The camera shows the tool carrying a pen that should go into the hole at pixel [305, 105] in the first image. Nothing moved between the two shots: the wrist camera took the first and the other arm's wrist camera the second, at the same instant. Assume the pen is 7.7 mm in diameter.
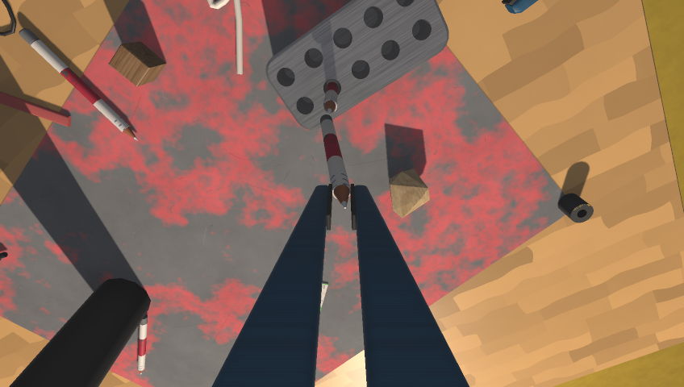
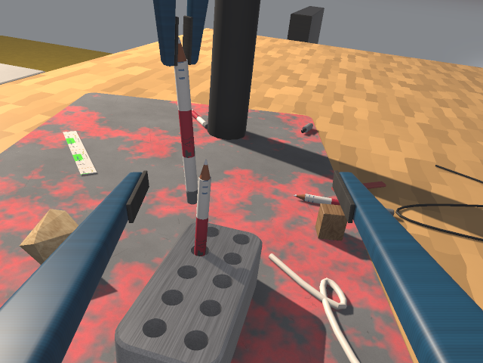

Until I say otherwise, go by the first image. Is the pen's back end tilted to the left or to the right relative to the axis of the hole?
right
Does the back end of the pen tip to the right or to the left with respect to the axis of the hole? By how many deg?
right, 6°
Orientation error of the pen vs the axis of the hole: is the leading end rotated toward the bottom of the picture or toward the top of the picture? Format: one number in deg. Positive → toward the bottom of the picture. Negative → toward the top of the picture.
-3
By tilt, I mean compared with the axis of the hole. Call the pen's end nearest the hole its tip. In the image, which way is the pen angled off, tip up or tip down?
Tip up
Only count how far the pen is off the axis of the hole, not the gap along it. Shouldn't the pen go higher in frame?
Yes
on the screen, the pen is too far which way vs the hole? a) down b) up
a
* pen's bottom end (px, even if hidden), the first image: [326, 119]
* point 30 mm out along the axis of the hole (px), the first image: [300, 116]
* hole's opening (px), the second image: [211, 231]
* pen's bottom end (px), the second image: [193, 202]
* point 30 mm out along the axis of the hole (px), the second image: [213, 195]
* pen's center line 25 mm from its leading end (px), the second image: [190, 168]
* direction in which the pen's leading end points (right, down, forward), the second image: [0.01, 0.87, 0.50]
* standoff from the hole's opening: 28.8 mm
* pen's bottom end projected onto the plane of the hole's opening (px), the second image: [191, 238]
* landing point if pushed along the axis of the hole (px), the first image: [327, 109]
